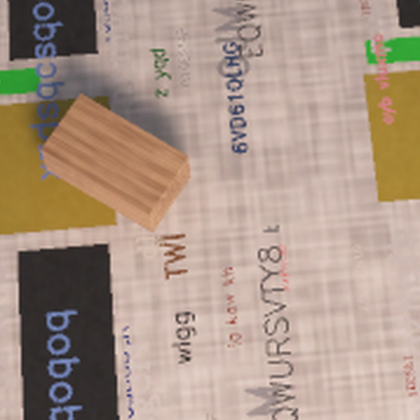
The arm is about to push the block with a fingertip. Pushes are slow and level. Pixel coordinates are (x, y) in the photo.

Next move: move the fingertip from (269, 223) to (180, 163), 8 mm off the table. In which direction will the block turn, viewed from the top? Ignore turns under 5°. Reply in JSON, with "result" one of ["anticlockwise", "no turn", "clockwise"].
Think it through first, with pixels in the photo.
In the photo, it goes mostly left.
The center of mass is at (116, 163).
The push's line passes above the center of mass.
Pushing left, above the center of mass, turns it counterclockwise.
Answer: {"result": "anticlockwise"}
